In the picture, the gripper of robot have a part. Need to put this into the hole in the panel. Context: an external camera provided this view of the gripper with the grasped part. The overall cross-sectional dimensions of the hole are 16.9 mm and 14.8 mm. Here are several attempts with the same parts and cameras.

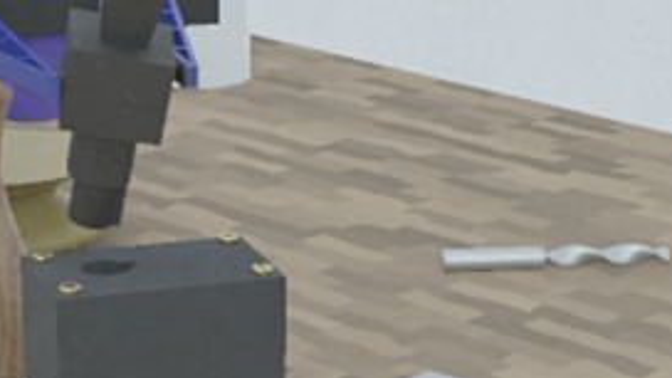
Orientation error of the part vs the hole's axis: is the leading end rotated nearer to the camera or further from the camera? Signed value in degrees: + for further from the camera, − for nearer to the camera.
+10

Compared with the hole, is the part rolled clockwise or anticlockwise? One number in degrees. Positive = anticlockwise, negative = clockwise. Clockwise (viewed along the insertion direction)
-13
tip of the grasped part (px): [89, 219]
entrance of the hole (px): [104, 267]

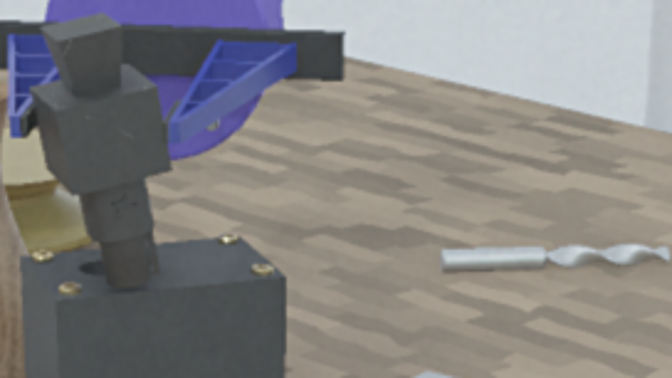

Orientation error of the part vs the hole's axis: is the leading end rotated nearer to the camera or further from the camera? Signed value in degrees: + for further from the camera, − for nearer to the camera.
+2

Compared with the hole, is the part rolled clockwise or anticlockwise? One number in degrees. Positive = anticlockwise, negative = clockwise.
0
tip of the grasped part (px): [130, 279]
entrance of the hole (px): [104, 267]

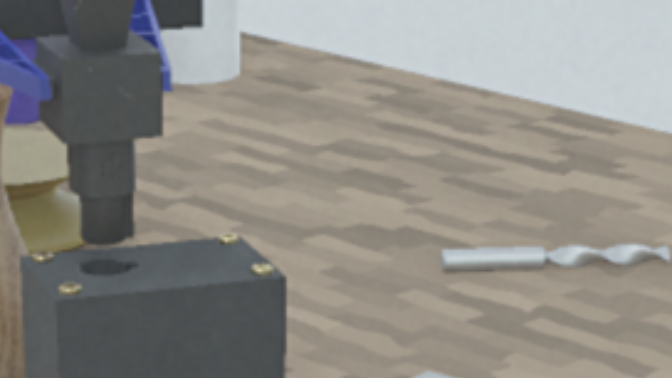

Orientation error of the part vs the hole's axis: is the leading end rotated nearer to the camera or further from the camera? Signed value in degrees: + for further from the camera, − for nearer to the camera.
0

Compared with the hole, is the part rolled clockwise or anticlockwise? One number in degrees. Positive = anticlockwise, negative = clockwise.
0
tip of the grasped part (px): [103, 239]
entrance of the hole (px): [104, 267]

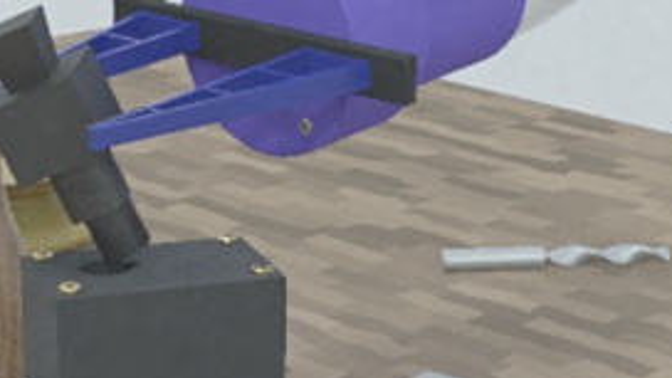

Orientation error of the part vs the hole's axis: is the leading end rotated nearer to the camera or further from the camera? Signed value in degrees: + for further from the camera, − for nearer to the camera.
0

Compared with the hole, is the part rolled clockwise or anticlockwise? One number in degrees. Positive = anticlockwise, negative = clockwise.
-27
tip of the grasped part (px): [124, 252]
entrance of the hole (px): [104, 267]

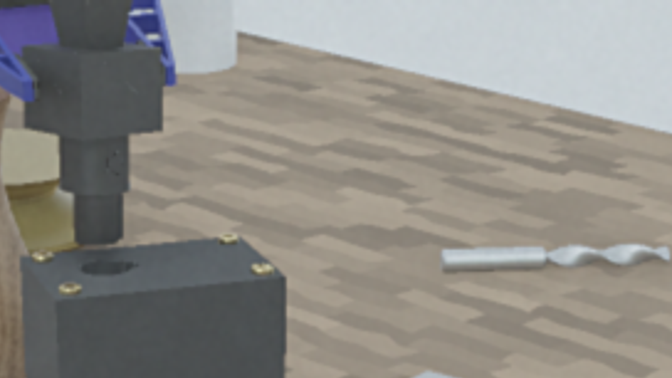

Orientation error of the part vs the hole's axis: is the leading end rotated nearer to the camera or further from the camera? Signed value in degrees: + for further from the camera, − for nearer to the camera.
-6

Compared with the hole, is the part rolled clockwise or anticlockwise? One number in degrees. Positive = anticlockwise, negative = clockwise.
+21
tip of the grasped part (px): [96, 241]
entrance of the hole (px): [104, 267]

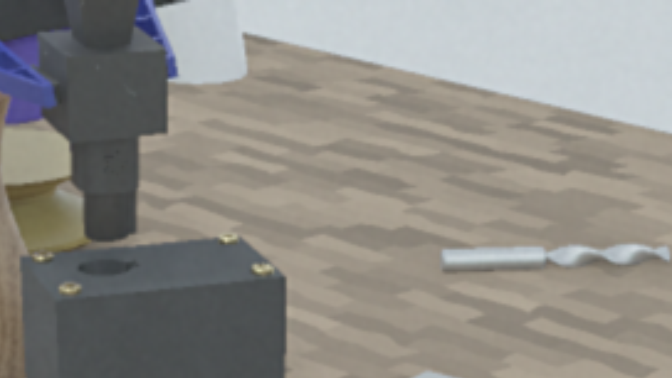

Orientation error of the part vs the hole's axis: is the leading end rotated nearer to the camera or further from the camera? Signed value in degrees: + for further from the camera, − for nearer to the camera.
+2

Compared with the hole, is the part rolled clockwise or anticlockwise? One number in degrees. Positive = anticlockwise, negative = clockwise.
+2
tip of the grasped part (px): [106, 235]
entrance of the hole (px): [104, 267]

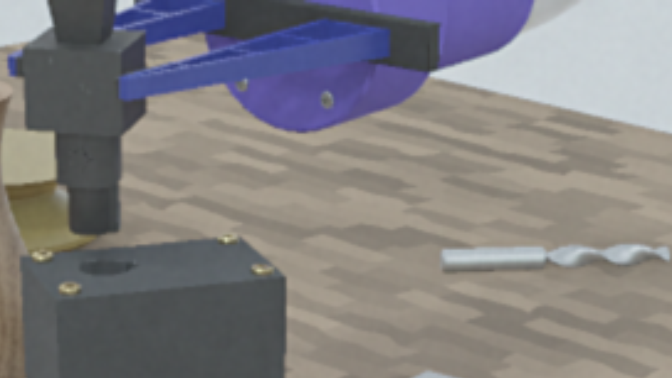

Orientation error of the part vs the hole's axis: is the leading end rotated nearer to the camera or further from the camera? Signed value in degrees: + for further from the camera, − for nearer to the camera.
0

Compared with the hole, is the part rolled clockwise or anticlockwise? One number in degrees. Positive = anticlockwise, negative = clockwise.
-30
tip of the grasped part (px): [91, 229]
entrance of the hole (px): [104, 267]

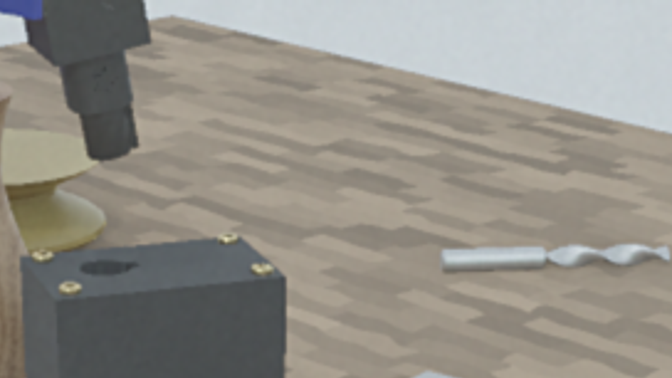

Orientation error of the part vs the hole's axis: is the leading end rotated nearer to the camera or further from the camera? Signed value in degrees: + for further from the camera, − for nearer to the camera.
+3

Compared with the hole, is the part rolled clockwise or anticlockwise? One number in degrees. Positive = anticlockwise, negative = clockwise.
+1
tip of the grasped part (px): [109, 153]
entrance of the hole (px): [104, 267]
